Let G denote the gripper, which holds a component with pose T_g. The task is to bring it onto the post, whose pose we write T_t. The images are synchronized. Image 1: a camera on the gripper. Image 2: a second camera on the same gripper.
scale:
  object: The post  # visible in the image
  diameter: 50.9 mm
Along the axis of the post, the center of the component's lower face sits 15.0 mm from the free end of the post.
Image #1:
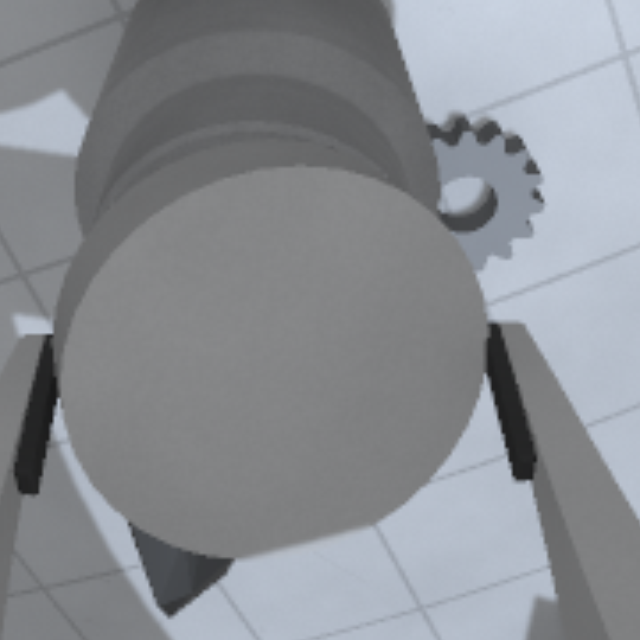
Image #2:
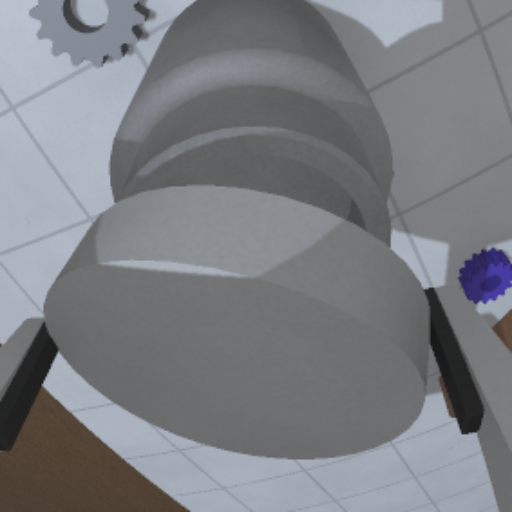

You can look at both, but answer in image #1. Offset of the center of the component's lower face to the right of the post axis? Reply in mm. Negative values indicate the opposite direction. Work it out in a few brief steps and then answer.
Leading end at (258, 336), post at (256, 280)
Gap along the axis ≈ 15.0 mm
Pushed straight on, it lands at (259, 279)
Its miss has a component of 3.1 px to the right
Scale that way ≈ 6.76 px/mm
Offset = 3.1 / 6.76 = 0.5 mm
So: +0.5
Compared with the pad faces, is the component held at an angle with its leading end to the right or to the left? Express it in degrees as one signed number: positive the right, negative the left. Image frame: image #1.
-15
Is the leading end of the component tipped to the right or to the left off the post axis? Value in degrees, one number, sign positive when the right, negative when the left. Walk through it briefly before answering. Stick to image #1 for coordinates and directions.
Leading end at (258, 336)
10 mm back along its center line: (278, 368)
If it were straight, that would be at (258, 380)
The difference has a component of 19.4 px to the right
At about 7.82 px/mm, that's 19.4 / 7.82 = 2.5 mm
Its tail end leans asin(2.5 / 10) = 14° that way, so its leading end points to the left
So: -14
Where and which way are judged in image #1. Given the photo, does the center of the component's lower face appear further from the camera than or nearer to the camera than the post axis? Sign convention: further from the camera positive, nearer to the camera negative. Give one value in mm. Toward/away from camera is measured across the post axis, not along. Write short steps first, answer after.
Image #1: leading end at (258, 336), post at (256, 280)
Image #2: leading end at (247, 315), post at (250, 256)
Let g be the gap along the axis, d the offset away from image #1's camera, and s the offset to the right in image #1
s ≈ 0.5 mm
In image #1 it looks 7.8 mm out along the axis: 0.53 g + 0.85 d = 7.8
In image #2 it looks 9.5 mm out along the axis: 0.63 g - 0.78 d + 0.05 s = 9.5
Solving: g = 14.9 mm, d = -0.1 mm
So: -0.1
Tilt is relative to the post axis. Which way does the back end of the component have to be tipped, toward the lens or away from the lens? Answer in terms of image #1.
Away from the lens
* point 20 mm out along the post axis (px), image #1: (255, 359)
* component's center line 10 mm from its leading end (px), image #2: (229, 367)
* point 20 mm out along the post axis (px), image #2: (249, 337)
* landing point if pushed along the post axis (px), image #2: (248, 257)
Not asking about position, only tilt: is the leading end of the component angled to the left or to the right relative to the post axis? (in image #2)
right
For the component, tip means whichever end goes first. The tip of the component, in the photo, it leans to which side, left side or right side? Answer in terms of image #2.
right
